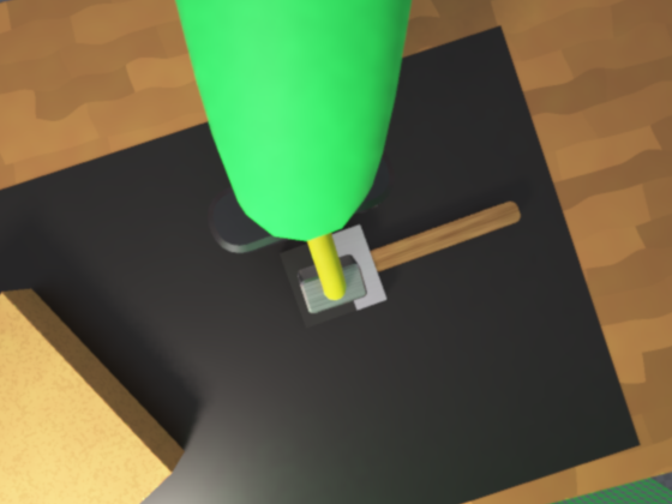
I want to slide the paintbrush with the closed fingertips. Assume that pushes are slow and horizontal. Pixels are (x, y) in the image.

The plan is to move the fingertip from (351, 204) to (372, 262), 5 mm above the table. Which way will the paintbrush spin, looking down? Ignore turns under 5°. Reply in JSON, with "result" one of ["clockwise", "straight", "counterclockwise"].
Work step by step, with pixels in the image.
In the image, it goes mostly down.
The center of mass is at (372, 261).
The push's line passes through the center of mass.
Pushing down, through the center of mass, slides it with almost no turn.
Answer: {"result": "straight"}
